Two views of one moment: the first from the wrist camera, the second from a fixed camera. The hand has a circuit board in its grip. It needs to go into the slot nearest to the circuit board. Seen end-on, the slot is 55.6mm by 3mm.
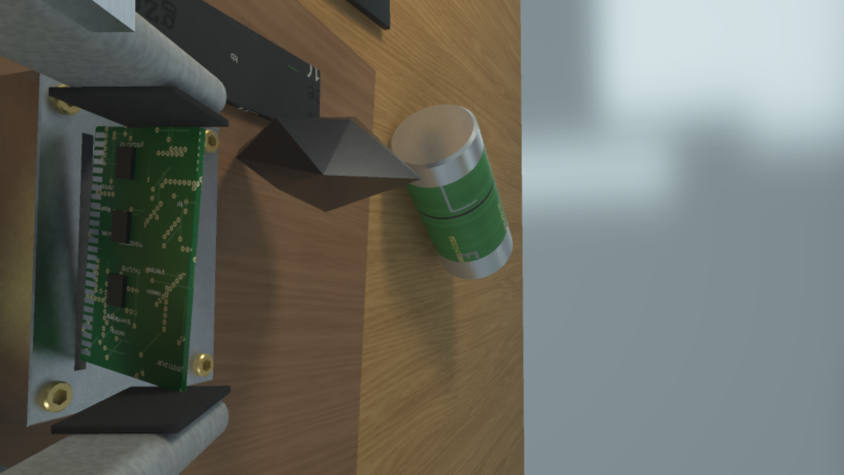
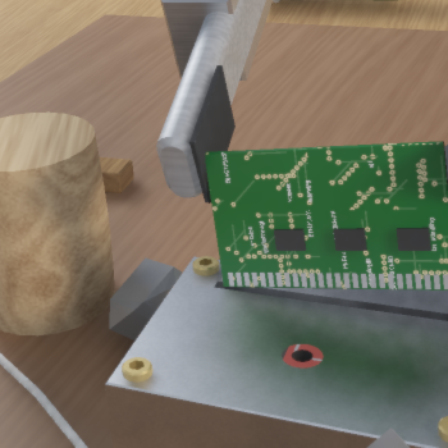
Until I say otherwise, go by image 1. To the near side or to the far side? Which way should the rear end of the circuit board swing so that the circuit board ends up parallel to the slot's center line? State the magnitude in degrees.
7° to the far side
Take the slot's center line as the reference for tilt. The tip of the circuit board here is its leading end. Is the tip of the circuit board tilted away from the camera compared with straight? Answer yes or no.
yes
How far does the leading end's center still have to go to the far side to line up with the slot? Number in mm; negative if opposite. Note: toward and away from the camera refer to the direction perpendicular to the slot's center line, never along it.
0.9
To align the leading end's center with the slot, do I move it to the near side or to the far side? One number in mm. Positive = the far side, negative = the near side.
0.9
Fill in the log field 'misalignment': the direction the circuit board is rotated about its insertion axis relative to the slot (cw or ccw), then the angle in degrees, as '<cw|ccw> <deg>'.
ccw 3
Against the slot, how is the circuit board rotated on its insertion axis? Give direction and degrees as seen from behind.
Anticlockwise 3°
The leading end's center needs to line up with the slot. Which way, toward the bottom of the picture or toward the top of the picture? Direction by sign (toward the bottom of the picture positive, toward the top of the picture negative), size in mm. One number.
1.6
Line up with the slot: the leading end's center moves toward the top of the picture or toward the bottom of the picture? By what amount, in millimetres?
1.6 mm down
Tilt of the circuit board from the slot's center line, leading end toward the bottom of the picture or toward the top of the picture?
Up
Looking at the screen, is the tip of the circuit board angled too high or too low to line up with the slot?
Too high
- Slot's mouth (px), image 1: (84, 251)
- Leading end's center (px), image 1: (90, 244)
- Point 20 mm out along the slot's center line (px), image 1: (148, 250)
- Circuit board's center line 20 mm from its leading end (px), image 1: (146, 253)
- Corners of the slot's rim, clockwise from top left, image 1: (82, 132), (93, 135), (86, 369), (74, 371)
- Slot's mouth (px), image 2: (327, 300)
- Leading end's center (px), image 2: (335, 287)
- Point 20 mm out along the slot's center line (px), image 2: (325, 226)
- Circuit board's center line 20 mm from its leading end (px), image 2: (325, 208)
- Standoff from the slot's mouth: 3.2 mm
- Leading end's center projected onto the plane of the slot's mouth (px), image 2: (335, 299)
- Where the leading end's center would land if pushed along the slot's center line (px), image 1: (80, 244)
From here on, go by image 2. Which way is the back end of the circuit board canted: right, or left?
It's canted left.
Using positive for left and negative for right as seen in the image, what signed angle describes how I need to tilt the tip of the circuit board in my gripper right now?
5°
